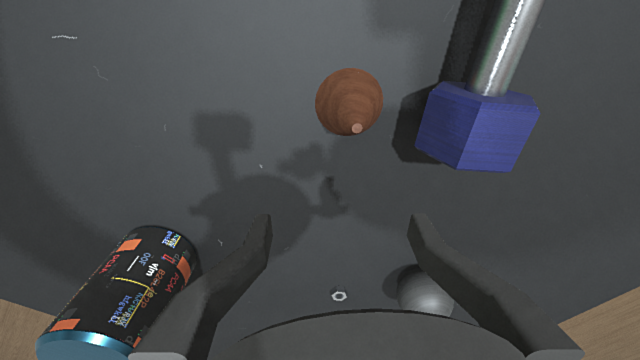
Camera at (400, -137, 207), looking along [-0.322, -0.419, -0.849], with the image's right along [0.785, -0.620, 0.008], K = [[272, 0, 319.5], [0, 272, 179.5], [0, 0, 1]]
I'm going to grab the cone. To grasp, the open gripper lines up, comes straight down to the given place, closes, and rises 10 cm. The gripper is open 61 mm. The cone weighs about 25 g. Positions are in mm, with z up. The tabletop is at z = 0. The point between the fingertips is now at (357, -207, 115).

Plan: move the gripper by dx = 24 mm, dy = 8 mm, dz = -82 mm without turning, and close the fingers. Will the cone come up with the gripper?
Yes.

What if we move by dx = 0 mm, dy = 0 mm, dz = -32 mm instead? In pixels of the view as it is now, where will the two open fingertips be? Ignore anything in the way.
(280, 186) and (391, 186)

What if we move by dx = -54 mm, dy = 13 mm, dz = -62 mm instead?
(214, 191) and (303, 191)

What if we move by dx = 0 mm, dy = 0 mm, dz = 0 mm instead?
(272, 225) and (409, 225)
